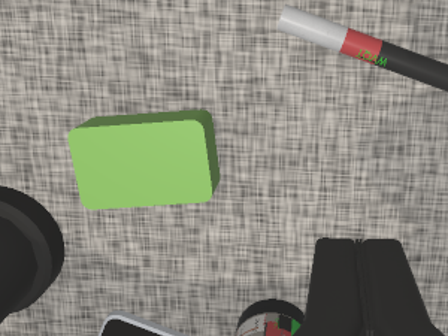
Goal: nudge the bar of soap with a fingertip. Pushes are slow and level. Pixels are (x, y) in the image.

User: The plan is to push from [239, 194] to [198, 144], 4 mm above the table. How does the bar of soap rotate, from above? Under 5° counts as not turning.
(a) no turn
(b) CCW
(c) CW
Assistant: b
